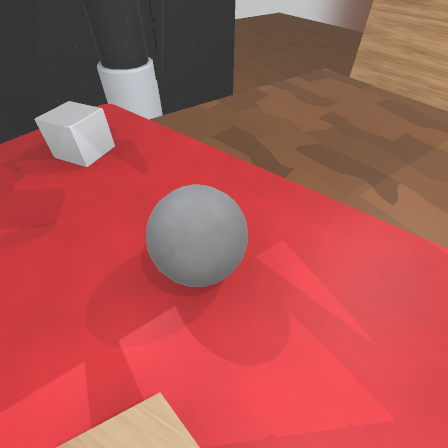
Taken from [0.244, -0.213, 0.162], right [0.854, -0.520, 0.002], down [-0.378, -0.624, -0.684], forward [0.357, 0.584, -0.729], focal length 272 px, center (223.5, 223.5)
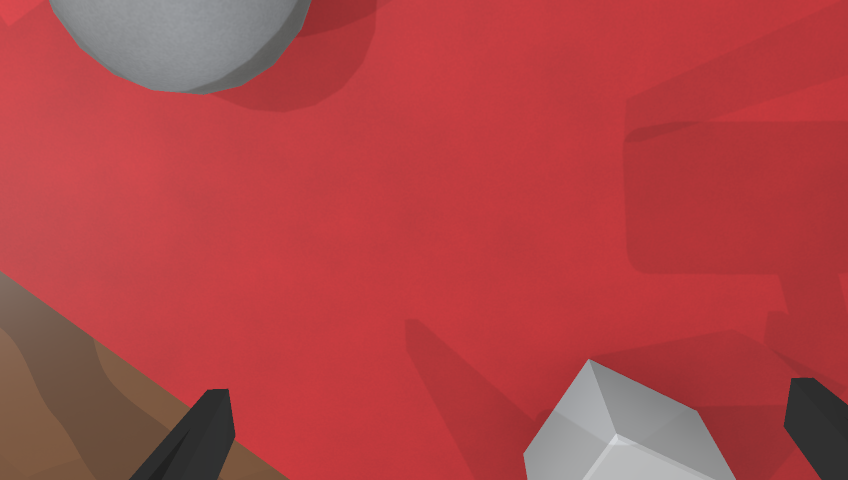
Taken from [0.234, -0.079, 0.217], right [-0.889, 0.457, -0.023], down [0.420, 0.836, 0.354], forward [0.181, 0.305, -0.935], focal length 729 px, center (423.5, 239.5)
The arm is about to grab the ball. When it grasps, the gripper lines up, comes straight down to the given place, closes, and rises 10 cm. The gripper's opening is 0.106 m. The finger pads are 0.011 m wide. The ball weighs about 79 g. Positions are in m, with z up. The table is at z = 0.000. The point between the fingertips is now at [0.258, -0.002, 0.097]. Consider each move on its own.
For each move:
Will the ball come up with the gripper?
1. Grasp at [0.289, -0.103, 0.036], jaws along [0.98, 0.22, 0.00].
Yes
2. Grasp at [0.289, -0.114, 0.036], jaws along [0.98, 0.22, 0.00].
Yes
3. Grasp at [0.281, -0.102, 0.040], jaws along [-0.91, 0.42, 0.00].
Yes
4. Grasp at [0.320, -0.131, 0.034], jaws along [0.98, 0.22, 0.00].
No
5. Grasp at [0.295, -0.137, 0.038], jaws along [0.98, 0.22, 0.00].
No
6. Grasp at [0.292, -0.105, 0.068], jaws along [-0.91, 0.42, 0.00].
No
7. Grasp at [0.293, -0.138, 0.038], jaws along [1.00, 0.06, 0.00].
No
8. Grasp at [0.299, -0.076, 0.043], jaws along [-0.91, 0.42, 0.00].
No
